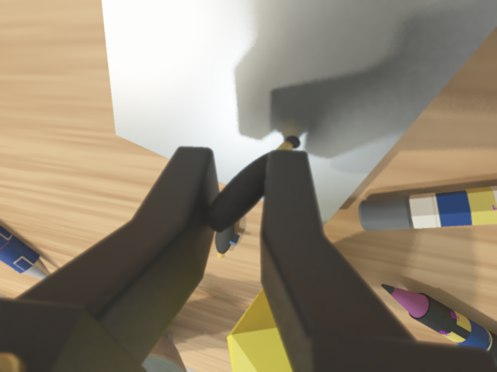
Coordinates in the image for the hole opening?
(292, 142)
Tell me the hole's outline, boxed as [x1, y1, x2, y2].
[285, 136, 300, 148]
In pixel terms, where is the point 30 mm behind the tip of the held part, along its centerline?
(215, 221)
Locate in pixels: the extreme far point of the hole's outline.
(290, 148)
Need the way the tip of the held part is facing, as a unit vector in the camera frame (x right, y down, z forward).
[0.57, -0.59, 0.57]
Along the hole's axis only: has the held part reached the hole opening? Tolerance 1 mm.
yes
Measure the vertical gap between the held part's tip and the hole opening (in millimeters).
0.4 mm
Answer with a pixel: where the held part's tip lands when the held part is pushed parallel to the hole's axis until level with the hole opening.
(289, 144)
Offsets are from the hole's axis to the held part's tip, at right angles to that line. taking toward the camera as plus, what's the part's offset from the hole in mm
-0.9 mm
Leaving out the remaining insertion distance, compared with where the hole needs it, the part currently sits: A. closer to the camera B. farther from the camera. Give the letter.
B
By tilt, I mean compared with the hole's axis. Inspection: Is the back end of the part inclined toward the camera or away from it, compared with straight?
The back end is inclined 4° away from the camera.
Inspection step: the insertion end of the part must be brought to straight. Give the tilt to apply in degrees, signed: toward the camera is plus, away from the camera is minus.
-4°
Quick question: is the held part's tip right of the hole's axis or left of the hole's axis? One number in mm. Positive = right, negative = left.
-0.7
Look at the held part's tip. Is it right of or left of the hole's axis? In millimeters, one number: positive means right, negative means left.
-0.7
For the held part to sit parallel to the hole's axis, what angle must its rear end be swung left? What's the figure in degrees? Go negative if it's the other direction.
-15
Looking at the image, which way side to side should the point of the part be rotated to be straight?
Left
